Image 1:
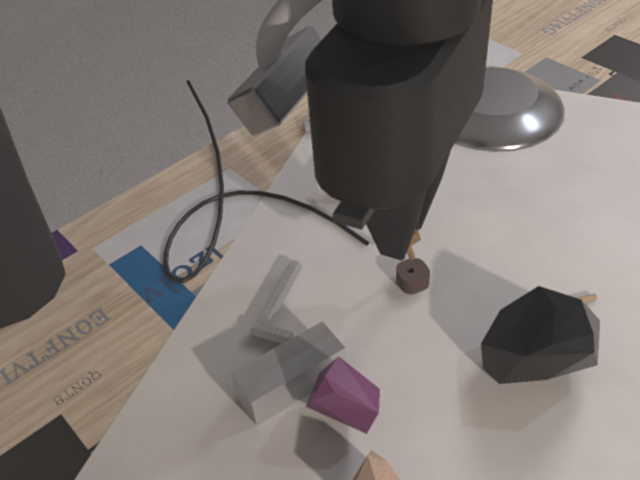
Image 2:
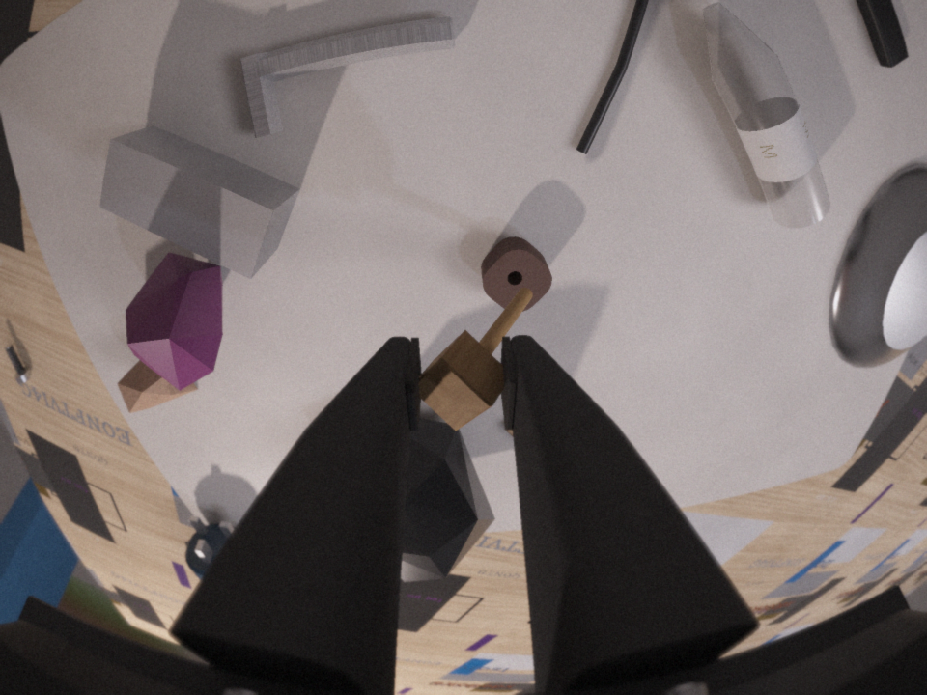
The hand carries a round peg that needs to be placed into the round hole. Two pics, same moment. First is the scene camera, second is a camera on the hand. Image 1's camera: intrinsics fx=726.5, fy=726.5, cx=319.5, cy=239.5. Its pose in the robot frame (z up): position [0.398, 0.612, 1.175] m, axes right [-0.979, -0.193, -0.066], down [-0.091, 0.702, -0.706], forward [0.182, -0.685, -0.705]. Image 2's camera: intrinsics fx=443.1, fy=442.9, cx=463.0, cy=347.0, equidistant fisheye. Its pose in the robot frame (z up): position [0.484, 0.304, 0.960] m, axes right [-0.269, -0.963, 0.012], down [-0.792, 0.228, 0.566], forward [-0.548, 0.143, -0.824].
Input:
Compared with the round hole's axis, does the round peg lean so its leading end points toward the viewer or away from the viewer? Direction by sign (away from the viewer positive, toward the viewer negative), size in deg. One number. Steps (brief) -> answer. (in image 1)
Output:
Leading end at (411, 256)
10 mm back along its center line: (409, 251)
If it were straight, that would be at (412, 245)
The difference has a component of 5.1 px toward the viewer
At about 1.18 px/mm, that's 5.1 / 1.18 = 4.3 mm
Its back end leans asin(4.3 / 10) = 25° that way, so its leading end points away from the viewer
=> 25
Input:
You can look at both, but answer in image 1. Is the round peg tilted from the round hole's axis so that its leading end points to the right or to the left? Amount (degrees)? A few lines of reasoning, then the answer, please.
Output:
Leading end at (411, 256)
10 mm back along its center line: (409, 251)
If it were straight, that would be at (412, 245)
The difference has a component of 2.1 px to the left
At about 1.67 px/mm, that's 2.1 / 1.67 = 1.3 mm
Its back end leans asin(1.3 / 10) = 7° that way, so its leading end points to the right
=> Right, 7°
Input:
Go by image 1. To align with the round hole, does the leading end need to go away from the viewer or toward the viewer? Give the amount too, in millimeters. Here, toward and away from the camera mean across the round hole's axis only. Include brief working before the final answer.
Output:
Image 1: leading end at (411, 256), round hole at (410, 270)
Image 2: leading end at (526, 293), round hole at (514, 278)
Let g be the gap along the axis, d the offset away from image 1's camera, and s the offset to the right in image 1
s ≈ 0.6 mm
In image 1 it looks 8.3 mm out along the axis: 0.68 g + 0.74 d = 8.3
In image 2 it looks 2.0 mm across the axis (right is positive): 1.0 d + 0.07 s = 2.0
Solving: g = 10.1 mm, d = 2.0 mm
=> Toward, 2.0 mm
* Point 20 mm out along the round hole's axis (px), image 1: (411, 248)
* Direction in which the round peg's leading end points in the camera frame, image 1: [0.23, 0.33, 0.92]
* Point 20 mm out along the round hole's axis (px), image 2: (523, 310)
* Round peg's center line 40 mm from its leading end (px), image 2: (465, 375)
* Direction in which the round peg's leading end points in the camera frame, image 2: [0.44, -0.54, 0.72]
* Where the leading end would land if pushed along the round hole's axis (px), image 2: (521, 277)
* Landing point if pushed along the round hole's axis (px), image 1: (411, 268)
